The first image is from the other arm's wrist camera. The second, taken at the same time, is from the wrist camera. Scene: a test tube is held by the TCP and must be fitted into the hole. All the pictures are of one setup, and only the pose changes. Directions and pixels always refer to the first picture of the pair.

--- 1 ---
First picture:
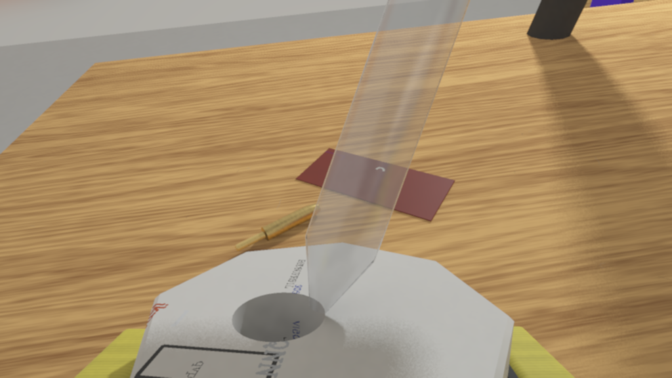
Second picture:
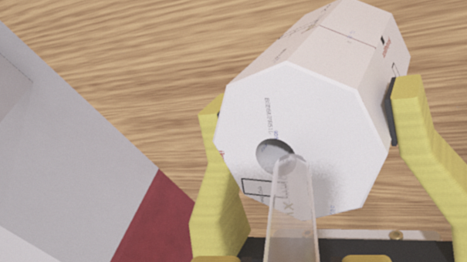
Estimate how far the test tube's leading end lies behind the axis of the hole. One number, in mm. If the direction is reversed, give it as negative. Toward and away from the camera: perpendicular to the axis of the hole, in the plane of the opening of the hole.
-0.7
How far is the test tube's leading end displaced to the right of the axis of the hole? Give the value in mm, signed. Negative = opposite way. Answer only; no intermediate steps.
+5.1
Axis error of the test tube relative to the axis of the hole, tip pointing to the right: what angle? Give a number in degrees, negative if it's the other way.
-19.8
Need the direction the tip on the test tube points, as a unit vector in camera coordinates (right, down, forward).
[-0.33, 0.94, 0.07]

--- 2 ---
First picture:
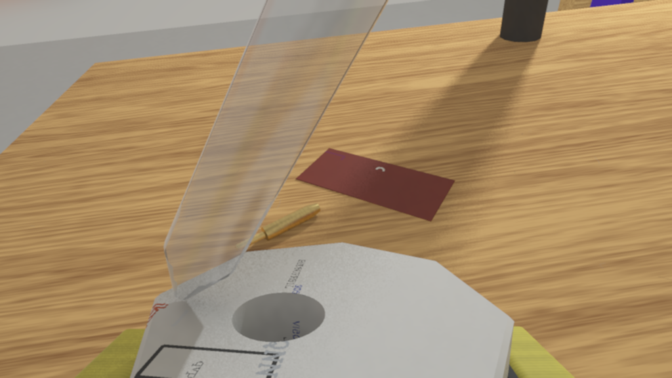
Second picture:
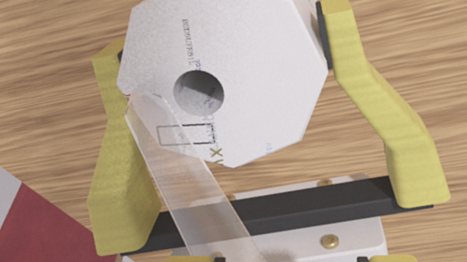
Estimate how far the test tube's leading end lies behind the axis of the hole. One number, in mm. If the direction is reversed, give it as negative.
+7.2
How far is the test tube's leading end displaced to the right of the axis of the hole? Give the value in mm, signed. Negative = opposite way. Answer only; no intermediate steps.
-12.5
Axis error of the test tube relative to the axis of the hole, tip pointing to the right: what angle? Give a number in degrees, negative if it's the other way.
-22.3
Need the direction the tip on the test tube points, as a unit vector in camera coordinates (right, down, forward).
[-0.49, 0.74, 0.47]

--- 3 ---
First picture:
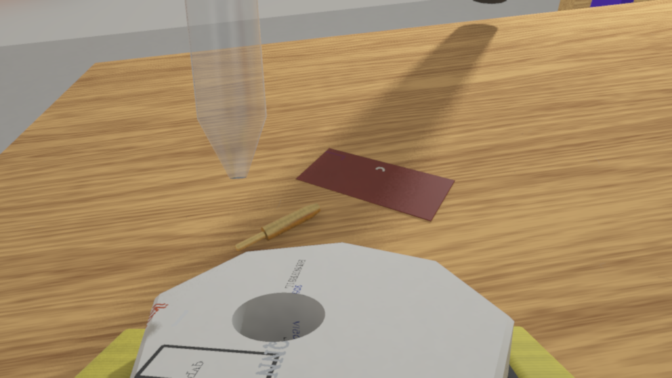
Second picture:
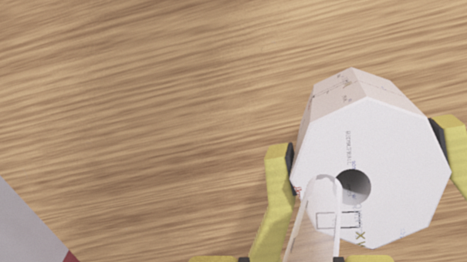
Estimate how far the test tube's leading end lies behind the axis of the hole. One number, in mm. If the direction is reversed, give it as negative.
+10.4
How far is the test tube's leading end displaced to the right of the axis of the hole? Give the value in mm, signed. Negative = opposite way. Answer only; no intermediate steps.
-4.8
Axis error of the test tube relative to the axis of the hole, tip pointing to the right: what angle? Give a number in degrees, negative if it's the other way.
+2.4
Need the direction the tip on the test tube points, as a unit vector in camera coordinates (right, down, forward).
[0.05, 0.99, 0.16]
